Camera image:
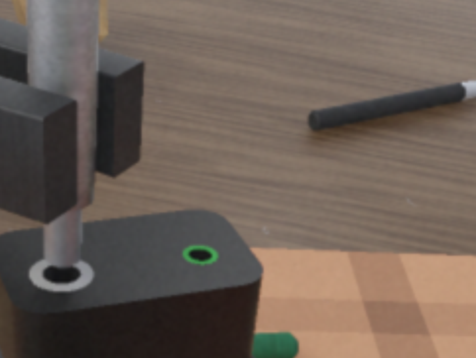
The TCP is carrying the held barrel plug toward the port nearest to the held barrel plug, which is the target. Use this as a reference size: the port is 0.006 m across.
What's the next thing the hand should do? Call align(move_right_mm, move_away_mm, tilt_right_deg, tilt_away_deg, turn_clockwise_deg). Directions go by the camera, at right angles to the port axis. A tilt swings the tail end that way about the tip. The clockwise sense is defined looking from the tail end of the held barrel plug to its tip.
align(-0.2, 0.0, -1, 1, 0)
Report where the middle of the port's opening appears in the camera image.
(61, 273)
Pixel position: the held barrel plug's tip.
(62, 261)
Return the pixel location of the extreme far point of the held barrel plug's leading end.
(62, 254)
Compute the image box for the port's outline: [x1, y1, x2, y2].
[41, 263, 81, 284]
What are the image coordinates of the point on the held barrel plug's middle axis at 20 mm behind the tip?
(62, 136)
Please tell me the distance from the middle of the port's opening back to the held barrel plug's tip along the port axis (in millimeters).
2.2
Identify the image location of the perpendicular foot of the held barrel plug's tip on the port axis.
(61, 261)
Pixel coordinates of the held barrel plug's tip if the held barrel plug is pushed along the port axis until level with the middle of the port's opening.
(62, 274)
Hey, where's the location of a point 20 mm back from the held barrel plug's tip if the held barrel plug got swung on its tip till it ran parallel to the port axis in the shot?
(60, 135)
